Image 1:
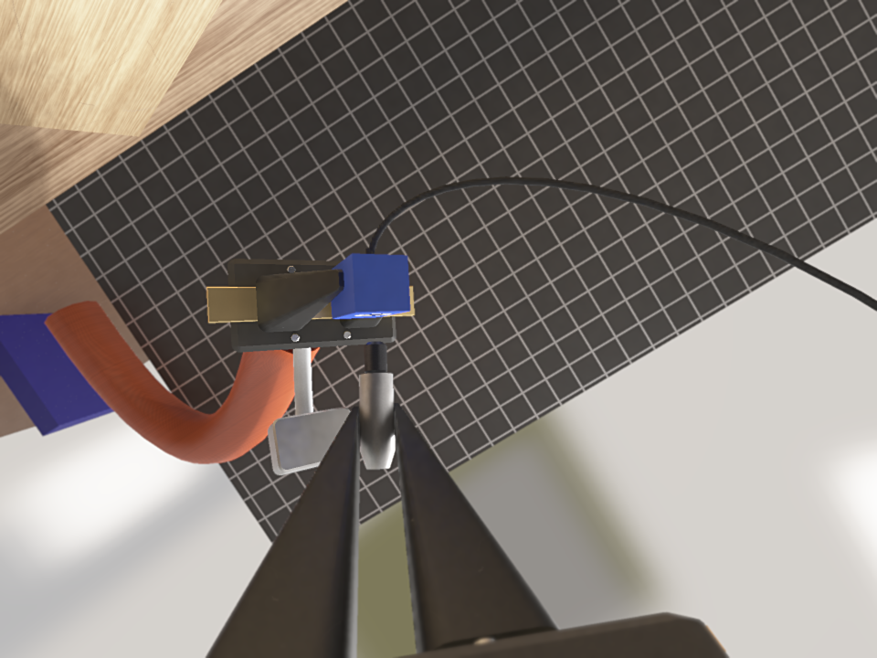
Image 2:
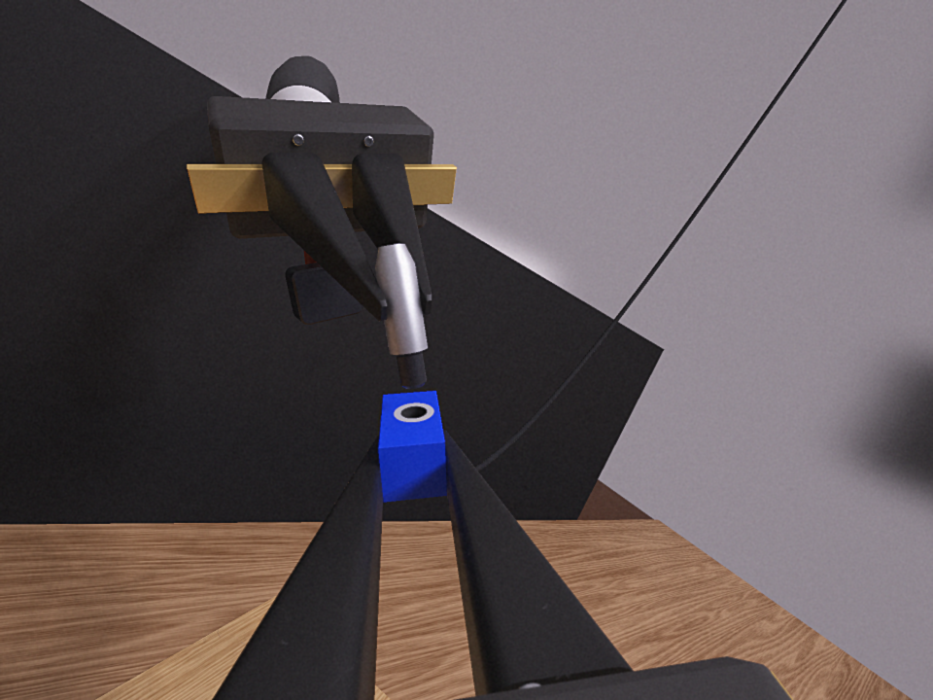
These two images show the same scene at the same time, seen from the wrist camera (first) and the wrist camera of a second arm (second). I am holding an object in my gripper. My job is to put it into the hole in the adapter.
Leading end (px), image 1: (375, 342)
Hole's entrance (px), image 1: (373, 314)
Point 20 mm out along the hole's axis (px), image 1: (375, 361)
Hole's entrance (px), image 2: (414, 412)
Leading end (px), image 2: (414, 386)
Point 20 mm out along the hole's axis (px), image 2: (410, 364)
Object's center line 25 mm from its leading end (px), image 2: (403, 321)
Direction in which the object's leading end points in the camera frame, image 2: [0.13, 0.97, 0.18]
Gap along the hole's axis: 12.0 mm
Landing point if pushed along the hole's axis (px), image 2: (416, 414)
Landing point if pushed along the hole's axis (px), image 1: (373, 315)
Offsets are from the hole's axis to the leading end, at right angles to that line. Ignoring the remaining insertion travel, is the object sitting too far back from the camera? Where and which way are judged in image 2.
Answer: No.
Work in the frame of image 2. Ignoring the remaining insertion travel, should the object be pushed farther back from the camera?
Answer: Yes.
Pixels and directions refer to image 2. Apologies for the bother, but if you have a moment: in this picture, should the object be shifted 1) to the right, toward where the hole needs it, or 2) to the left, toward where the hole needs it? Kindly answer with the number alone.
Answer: 2
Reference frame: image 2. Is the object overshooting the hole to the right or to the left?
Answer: right
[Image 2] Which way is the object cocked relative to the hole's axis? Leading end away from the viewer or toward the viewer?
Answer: Toward
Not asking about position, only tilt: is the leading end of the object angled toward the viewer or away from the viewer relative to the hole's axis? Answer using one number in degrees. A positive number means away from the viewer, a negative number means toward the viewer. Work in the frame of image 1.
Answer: 11
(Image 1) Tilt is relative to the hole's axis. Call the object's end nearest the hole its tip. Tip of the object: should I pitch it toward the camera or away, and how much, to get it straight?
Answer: Toward, 11°
